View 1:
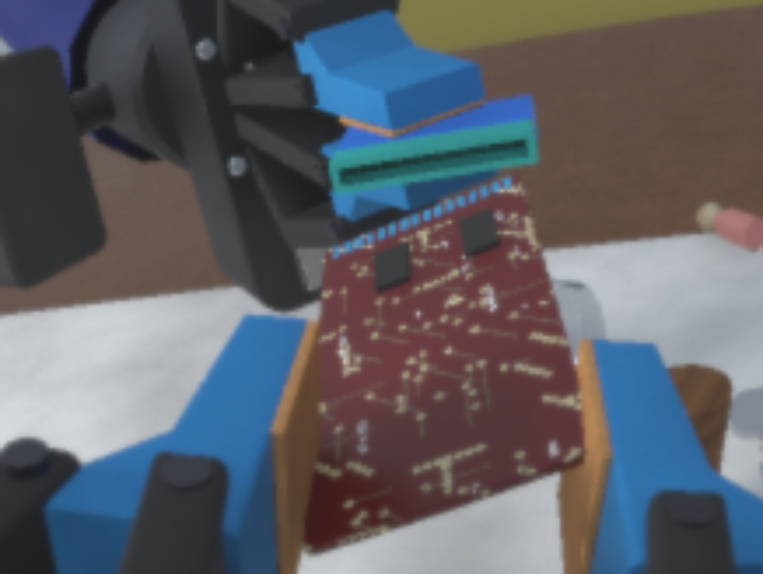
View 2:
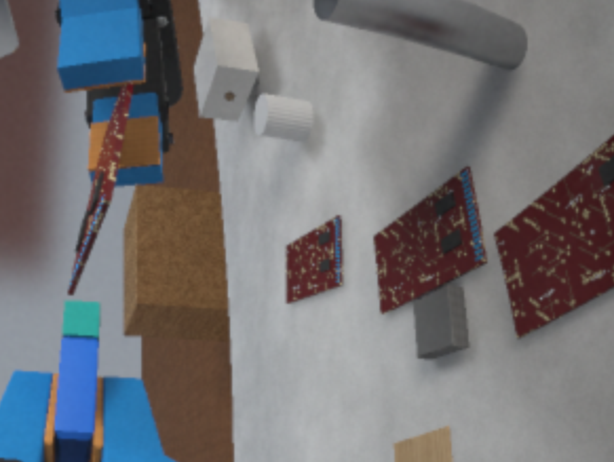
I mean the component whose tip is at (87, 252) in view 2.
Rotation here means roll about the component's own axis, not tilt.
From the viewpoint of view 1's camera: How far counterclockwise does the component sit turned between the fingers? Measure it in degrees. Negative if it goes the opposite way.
26

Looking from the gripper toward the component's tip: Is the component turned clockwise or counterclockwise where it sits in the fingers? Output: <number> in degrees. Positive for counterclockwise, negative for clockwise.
26

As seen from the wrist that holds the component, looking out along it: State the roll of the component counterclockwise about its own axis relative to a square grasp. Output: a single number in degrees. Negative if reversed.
26
